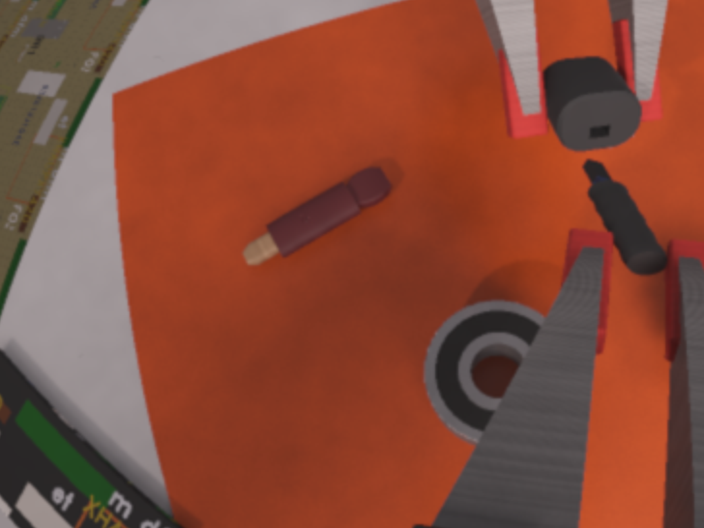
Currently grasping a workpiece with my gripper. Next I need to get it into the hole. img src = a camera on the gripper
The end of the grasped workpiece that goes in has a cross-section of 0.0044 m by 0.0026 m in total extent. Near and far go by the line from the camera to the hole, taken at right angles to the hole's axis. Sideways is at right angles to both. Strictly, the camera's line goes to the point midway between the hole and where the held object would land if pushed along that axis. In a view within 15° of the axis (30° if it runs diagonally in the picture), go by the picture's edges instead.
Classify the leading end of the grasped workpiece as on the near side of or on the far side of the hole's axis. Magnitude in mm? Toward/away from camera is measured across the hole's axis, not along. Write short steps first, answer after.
Leading end at (592, 164), hole at (599, 131)
Gap along the axis ≈ 4.4 mm
Pushed straight in, it lands at (585, 153)
Its miss has a component of 11.6 px to the far side
Scale that way ≈ 3.23 px/mm
Offset = 11.6 / 3.23 = 3.6 mm
=> 3.6 mm to the far side
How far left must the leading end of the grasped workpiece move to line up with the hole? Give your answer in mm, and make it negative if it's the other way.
-5.4
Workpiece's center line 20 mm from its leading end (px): (623, 219)
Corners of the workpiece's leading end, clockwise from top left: (586, 157), (602, 162), (596, 170), (581, 166)
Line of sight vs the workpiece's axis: 42°
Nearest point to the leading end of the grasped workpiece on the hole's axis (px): (606, 142)
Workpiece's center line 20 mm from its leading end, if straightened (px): (623, 219)
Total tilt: 0°
